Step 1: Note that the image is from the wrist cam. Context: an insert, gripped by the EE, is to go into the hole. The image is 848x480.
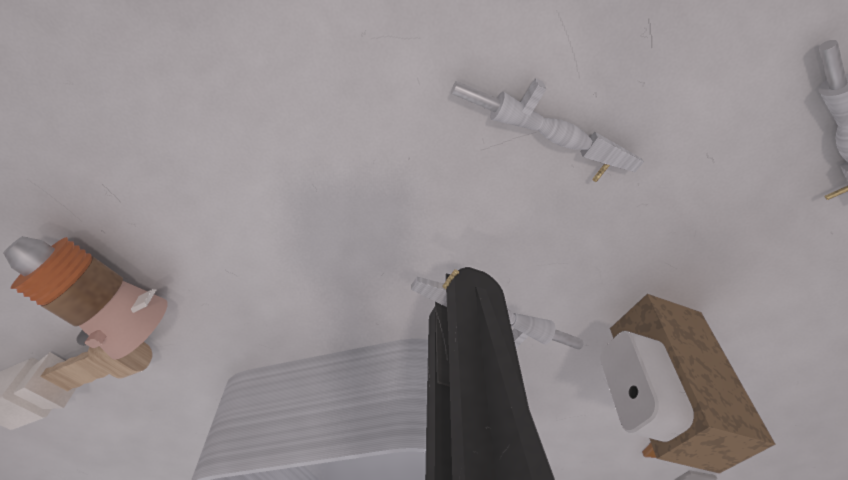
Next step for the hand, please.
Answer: Swing the insert's back end 3 degrees down in the image and 3 degrees away from the camera, pivoting on its leading end. Move the insert 10 mm down in the image and 4 mm toward the camera. Then push it straight in.
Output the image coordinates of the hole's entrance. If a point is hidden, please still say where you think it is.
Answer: (633, 392)
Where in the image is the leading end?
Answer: (579, 344)
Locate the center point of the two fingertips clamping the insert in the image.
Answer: (463, 289)
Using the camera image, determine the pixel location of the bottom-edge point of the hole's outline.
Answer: (632, 398)
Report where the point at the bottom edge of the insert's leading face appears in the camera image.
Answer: (578, 349)
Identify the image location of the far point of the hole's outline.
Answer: (628, 390)
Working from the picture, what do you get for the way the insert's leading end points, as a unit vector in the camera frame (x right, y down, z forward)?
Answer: [0.89, 0.36, 0.29]
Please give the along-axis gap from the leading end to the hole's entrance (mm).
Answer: 20 mm
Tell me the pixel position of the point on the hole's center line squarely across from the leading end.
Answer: (580, 377)
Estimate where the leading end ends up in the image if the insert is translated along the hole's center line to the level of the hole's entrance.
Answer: (630, 359)
